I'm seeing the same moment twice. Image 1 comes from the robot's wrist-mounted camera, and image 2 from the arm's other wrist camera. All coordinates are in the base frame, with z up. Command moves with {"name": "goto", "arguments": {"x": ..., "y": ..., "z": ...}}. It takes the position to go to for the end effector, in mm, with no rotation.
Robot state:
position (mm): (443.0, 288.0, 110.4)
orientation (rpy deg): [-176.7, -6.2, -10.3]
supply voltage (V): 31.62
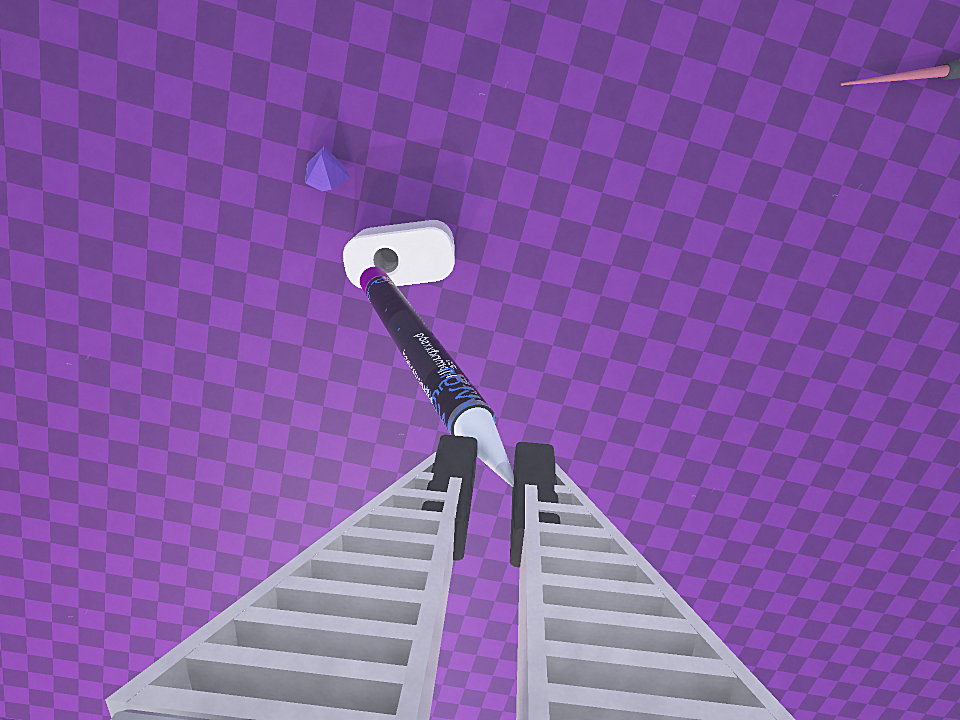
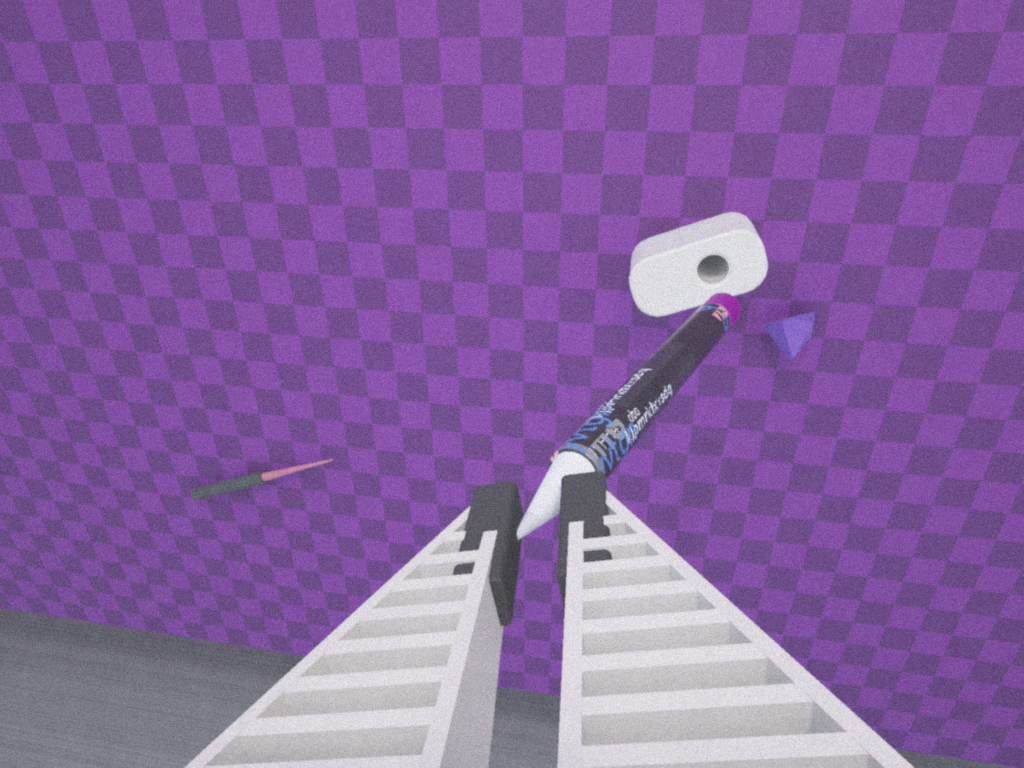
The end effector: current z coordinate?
110.4

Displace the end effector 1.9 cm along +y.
{"name": "goto", "arguments": {"x": 443.0, "y": 307.0, "z": 110.4}}
